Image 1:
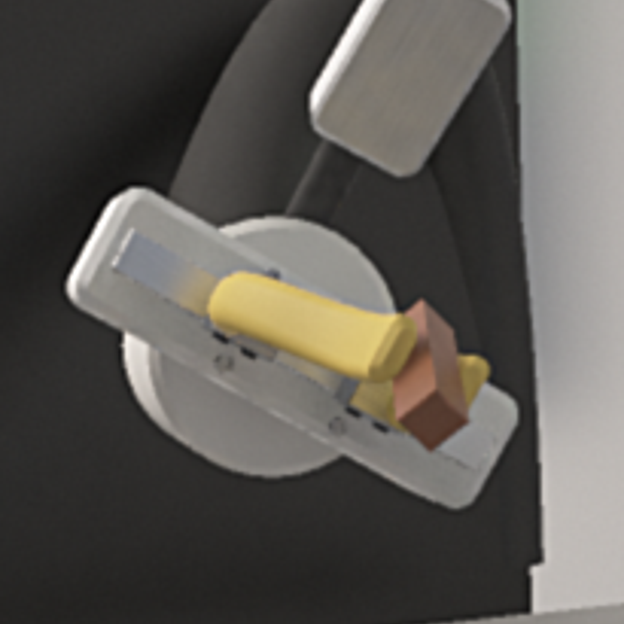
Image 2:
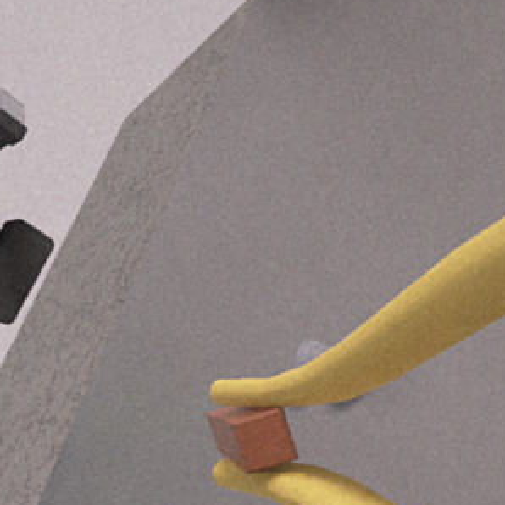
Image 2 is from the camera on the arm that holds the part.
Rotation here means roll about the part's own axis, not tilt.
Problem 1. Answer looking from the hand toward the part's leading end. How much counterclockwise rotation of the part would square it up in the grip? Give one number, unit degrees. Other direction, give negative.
-15
